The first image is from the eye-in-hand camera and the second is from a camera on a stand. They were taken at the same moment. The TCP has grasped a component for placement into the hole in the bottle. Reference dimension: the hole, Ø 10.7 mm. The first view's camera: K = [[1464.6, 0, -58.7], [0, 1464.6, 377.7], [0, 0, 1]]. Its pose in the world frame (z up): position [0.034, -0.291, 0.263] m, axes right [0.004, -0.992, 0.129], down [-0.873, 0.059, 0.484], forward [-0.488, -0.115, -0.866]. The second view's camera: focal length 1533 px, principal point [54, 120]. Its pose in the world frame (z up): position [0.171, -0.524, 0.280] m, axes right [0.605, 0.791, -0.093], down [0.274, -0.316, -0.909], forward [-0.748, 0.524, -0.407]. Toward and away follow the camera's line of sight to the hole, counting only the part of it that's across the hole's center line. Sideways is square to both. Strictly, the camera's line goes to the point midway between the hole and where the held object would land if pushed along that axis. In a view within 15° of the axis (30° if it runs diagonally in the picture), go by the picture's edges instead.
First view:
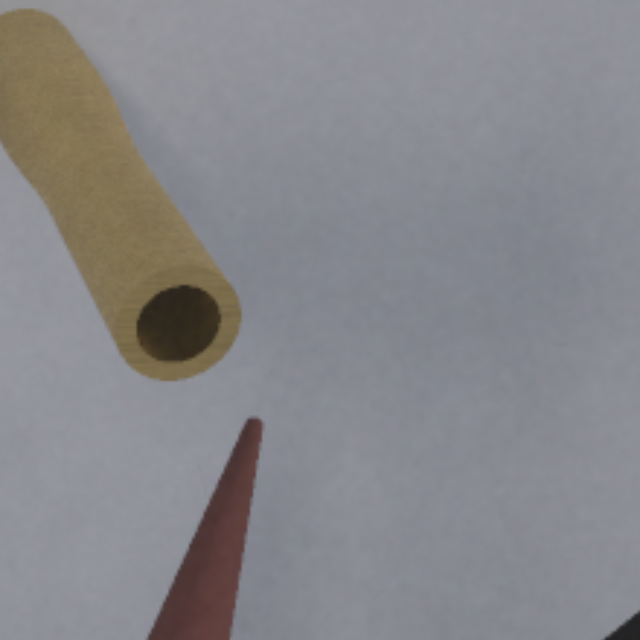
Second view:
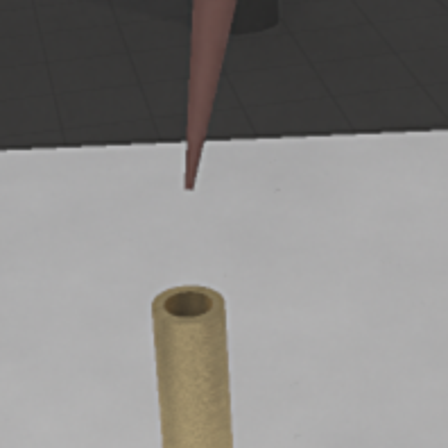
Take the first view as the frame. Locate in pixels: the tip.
[254, 423]
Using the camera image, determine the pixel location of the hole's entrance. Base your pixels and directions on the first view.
[178, 324]
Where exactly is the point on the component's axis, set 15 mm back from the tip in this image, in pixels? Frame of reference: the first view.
[224, 525]
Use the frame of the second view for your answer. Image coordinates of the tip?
[188, 189]
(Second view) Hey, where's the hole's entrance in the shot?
[188, 304]
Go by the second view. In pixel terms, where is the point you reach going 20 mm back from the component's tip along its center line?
[201, 93]
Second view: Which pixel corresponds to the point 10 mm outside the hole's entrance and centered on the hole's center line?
[185, 263]
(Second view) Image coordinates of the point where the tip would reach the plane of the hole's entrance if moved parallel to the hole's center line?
[196, 309]
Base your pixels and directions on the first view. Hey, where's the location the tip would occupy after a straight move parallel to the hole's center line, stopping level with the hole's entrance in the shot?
[181, 304]
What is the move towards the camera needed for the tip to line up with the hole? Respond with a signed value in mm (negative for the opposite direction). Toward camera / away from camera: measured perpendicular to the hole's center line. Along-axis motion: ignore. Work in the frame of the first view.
-2
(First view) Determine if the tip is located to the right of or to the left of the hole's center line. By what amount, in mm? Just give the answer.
Right, 2 mm
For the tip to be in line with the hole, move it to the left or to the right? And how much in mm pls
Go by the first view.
Left, 2 mm
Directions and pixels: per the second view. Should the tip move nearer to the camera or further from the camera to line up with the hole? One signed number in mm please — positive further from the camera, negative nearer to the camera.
2
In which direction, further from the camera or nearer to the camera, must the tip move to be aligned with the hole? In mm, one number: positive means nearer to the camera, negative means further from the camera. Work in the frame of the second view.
-2
